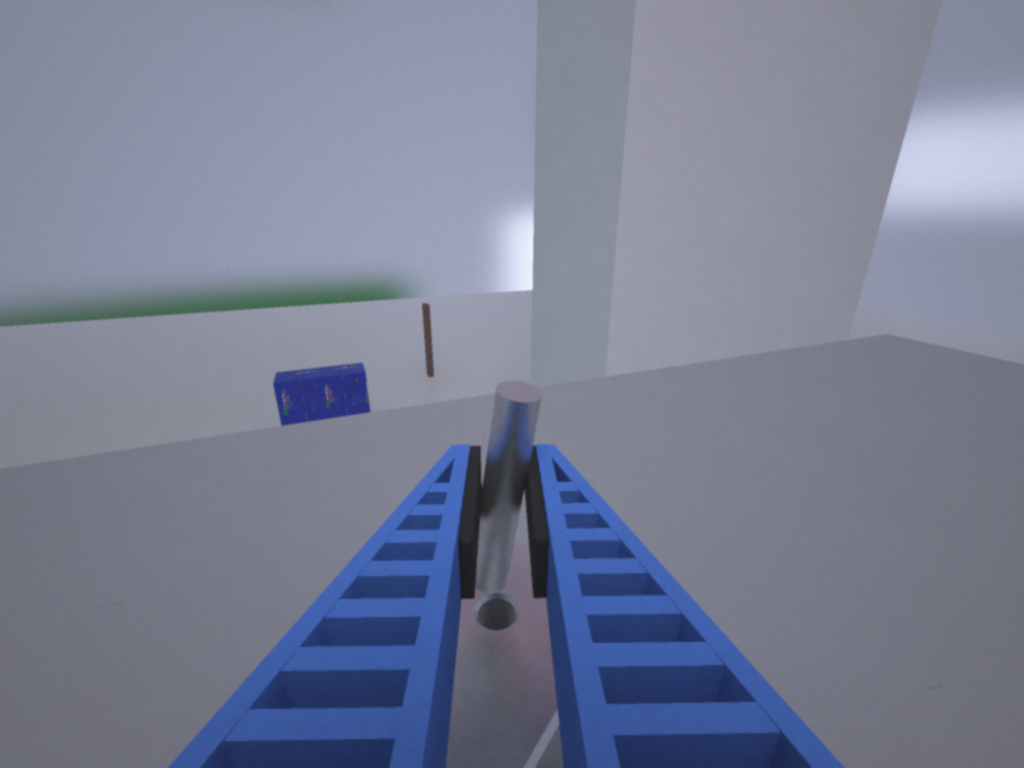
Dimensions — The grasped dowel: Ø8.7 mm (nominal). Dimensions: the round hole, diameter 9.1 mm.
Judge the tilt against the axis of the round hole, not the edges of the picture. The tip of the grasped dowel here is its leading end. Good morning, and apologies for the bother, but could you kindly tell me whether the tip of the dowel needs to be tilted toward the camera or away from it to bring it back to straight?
Toward

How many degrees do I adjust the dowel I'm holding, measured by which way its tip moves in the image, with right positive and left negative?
8°

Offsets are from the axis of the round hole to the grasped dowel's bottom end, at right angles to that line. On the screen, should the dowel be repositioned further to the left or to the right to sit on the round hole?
It should be repositioned further to the right.

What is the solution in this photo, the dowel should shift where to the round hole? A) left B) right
B
